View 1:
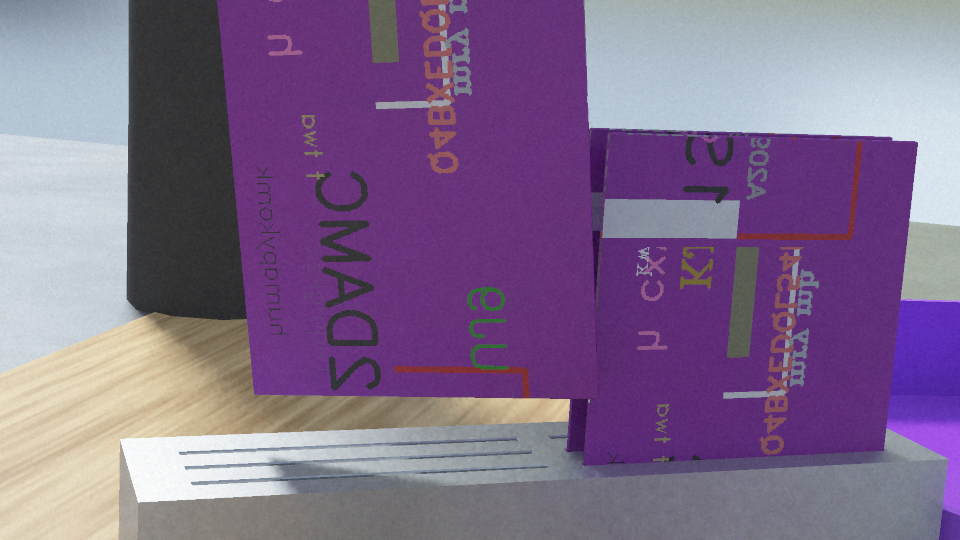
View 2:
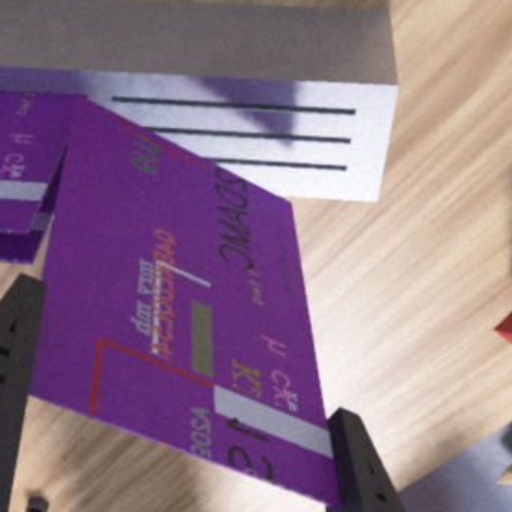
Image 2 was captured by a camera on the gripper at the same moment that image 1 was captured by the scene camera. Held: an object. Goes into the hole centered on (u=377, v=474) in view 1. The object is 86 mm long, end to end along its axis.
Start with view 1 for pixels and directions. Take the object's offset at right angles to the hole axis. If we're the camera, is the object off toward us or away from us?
away from us

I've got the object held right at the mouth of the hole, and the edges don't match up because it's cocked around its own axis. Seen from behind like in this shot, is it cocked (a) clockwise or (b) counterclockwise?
a

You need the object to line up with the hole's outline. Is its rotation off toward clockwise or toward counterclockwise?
It's off toward clockwise.

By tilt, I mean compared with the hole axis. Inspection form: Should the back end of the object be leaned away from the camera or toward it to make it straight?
The back end should be leaned 3° away from the camera.

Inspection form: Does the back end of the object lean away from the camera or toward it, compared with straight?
The back end leans 3° toward the camera.

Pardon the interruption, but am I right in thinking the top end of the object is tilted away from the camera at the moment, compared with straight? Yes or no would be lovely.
No

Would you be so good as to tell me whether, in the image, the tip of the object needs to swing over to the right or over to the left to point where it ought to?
It needs to swing 6° over to the left.

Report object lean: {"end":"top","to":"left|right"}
{"end":"top","to":"left"}

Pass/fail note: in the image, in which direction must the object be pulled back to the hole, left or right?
Left

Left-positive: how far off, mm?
-6.1 mm
